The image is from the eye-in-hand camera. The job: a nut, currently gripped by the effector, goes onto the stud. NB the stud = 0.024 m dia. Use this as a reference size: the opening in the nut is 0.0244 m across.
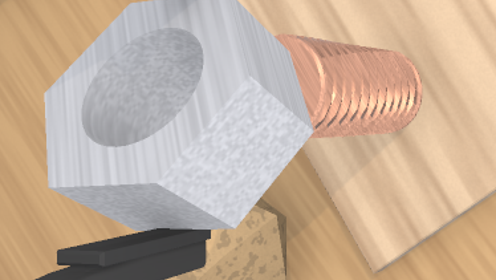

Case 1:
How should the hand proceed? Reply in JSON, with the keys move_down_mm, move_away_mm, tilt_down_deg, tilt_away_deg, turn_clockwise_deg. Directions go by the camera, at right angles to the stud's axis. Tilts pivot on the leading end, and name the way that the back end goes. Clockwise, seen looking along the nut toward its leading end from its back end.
{"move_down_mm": -10.8, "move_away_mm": 0.4, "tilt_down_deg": 29, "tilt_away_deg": -1, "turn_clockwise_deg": 0}
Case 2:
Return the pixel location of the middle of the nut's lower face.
[217, 138]
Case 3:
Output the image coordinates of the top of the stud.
[278, 86]
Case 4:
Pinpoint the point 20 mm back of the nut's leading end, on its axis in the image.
[143, 85]
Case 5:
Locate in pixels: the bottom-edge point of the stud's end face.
[278, 135]
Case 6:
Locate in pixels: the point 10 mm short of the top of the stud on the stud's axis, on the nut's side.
[247, 85]
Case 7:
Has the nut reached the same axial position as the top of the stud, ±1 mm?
No
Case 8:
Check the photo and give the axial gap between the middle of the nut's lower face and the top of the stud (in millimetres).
19 mm
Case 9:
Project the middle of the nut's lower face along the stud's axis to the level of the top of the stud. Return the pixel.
[280, 135]
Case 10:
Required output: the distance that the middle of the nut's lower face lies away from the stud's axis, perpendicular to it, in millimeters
11 mm
